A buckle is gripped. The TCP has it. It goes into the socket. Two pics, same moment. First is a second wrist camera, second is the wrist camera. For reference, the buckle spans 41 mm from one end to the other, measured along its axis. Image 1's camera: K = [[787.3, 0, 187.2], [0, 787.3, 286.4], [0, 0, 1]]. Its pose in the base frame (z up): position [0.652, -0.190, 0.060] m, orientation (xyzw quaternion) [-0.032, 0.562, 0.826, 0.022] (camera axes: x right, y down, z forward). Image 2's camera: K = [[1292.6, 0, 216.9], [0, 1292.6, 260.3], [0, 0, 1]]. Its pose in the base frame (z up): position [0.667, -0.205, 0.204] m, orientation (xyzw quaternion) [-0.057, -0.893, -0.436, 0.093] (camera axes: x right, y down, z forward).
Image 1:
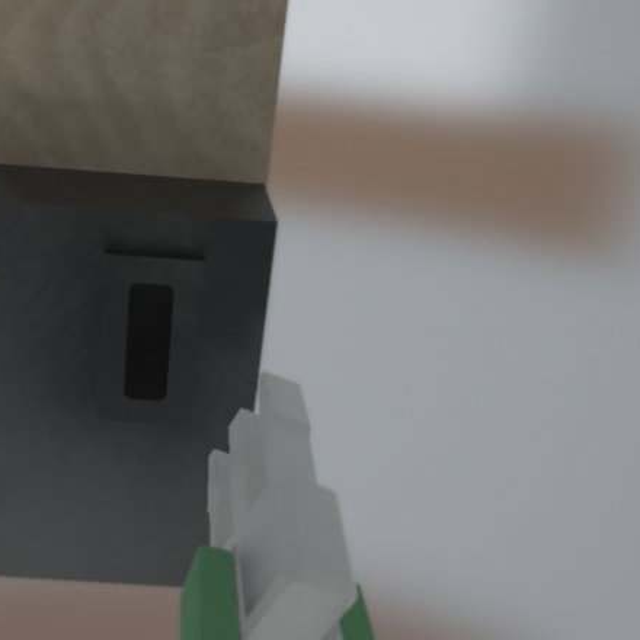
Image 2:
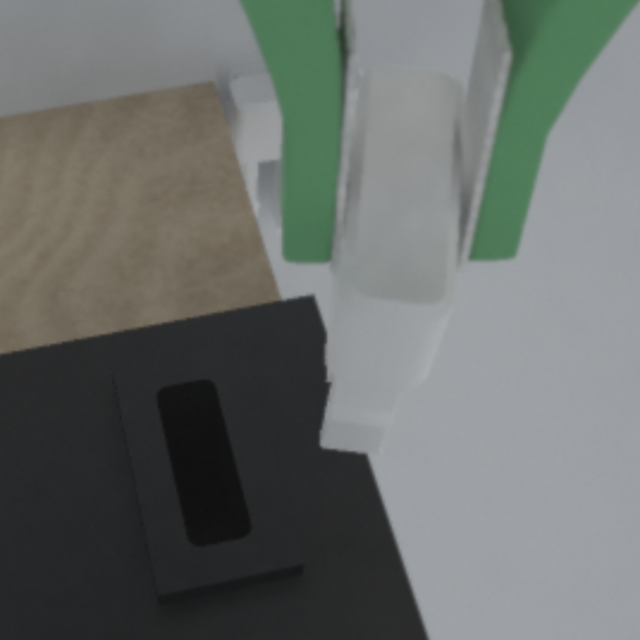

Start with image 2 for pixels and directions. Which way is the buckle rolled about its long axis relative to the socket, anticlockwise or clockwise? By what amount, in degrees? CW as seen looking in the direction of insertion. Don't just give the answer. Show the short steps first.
Across its tip, its midline runs from (327,365) to (386,373)
Matched to the socket, that would run from (328,375) to (385,363)
So it's rolled about 20° clockwise
Final answer: 20° clockwise
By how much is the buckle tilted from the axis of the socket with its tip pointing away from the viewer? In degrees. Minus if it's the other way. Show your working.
If it were straight, the buckle would be seen about 33° from end-on
It's seen about 25° from end-on
Its back end leans 33 - 25 = 8° toward the viewer, so its tip points away from the viewer
Final answer: 8
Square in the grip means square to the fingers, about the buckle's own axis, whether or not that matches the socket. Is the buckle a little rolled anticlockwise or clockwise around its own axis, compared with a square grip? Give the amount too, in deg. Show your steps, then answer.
Across its tip, its midline runs from (327,365) to (386,373)
Square in the fingers, that would run from (327,369) to (386,369)
So it's rolled about 8° clockwise
Final answer: 8° clockwise
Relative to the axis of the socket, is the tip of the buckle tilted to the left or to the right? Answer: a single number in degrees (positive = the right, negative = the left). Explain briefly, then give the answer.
Tip at (357,369)
30 mm back along its center line: (390,241)
If it were straight, that would be at (377,201)
The difference has a component of 12.4 px to the right
At about 10.36 px/mm, that's 12.4 / 10.36 = 1.2 mm
Its back end leans asin(1.2 / 30) = 2° that way, so its tip points to the left
Final answer: -2
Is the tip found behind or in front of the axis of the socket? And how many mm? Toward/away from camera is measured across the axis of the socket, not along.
1.6 mm behind
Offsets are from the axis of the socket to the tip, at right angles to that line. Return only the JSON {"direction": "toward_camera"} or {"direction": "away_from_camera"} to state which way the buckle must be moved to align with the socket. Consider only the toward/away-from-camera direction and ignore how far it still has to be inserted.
{"direction": "toward_camera"}
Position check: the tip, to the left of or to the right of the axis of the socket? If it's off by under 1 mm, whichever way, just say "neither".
Right
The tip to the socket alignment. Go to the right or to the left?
Left
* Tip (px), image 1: (253,422)
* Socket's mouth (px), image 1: (148,343)
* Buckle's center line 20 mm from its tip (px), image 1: (261,515)
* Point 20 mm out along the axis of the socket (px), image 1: (142,397)
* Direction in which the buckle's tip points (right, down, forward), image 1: [0.02, -0.51, 0.86]
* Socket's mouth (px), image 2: (202,459)
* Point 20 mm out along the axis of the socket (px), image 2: (197,374)
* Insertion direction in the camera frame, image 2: [0.02, 0.61, 0.79]
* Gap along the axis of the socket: 19.7 mm
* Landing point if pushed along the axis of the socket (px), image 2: (347,453)
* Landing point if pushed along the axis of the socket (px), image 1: (245,366)
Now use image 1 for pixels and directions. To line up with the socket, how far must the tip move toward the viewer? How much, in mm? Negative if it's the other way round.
5.2
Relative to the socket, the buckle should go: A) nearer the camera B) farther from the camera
A
